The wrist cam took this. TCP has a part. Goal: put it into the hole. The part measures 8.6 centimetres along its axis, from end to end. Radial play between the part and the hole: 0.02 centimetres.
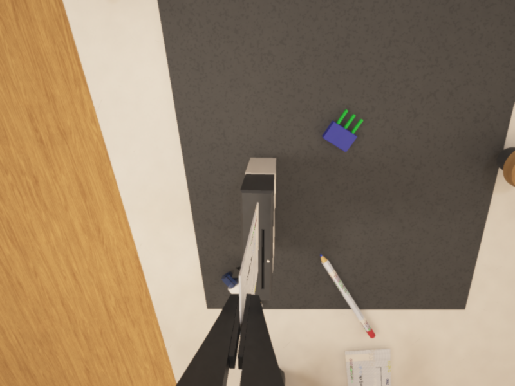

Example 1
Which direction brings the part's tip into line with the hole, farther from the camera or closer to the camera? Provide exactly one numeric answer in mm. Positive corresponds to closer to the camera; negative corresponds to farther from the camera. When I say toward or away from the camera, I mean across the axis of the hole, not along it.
-26
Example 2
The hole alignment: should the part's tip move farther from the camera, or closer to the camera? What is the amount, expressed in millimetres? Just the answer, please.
26 mm farther
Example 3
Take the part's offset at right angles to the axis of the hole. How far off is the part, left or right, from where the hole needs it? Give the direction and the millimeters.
6 mm left
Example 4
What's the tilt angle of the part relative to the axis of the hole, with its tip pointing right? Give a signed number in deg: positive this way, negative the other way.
1.1
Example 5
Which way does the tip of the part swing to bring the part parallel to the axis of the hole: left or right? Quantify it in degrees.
1.1° left
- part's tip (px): (257, 237)
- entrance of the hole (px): (262, 260)
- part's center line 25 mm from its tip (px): (254, 255)
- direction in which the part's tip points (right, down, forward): [0.09, -0.33, 0.94]
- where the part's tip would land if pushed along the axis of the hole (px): (258, 230)
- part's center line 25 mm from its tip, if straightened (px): (254, 257)
